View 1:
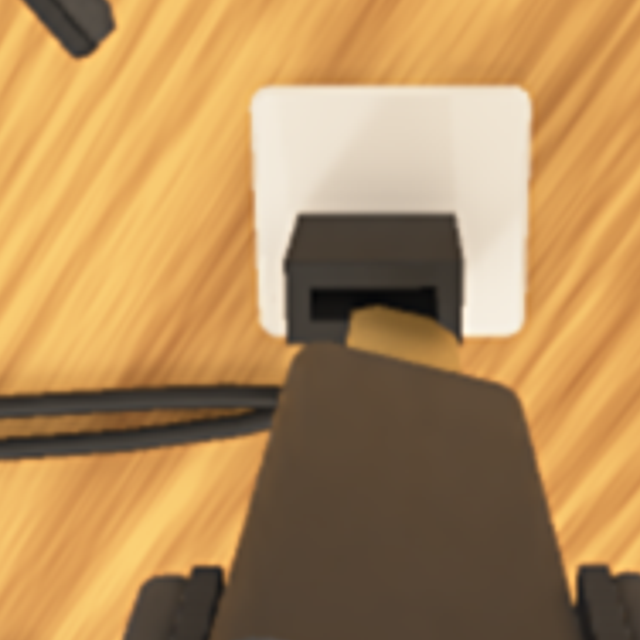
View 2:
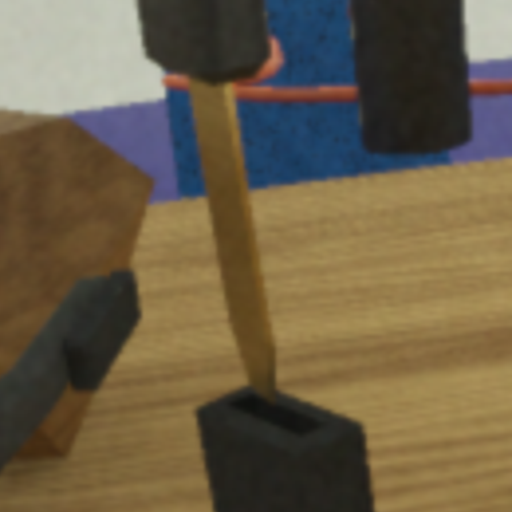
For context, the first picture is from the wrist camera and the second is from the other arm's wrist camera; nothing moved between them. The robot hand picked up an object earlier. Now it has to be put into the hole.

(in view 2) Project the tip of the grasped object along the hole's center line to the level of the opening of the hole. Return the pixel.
(264, 404)
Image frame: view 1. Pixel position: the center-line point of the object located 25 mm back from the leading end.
(403, 362)
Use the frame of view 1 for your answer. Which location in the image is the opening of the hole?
(374, 304)
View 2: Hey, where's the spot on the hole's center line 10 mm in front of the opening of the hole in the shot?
(265, 342)
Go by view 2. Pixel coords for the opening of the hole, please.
(275, 414)
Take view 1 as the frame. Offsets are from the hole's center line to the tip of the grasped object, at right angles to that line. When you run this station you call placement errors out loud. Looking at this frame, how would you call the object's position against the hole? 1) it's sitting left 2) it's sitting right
2
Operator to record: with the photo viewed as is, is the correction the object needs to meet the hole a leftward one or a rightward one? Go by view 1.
Leftward
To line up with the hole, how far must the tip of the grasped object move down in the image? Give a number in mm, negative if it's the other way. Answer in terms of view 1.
-1.0
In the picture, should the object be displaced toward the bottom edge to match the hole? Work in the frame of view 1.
No
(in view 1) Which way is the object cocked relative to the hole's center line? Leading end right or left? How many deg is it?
0.3° right
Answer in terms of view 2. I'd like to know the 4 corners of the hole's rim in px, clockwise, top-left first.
(226, 404), (252, 392), (328, 424), (302, 436)
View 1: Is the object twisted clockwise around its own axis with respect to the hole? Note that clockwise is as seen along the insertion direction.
Yes
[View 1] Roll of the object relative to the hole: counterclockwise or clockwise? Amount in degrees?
13.7° clockwise
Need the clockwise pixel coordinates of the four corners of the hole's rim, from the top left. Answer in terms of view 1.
(308, 287), (438, 286), (438, 321), (310, 322)
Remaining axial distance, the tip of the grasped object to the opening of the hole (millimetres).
1.4 mm
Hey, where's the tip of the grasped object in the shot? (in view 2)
(262, 394)
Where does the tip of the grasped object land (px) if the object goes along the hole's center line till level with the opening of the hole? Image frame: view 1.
(403, 312)
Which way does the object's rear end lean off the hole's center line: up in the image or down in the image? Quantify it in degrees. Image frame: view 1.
2.5° up
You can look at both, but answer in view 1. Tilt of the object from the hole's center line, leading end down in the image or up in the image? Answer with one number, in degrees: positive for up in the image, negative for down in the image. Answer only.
-2.5
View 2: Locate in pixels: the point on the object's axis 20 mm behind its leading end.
(236, 251)
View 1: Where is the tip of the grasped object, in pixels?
(403, 314)
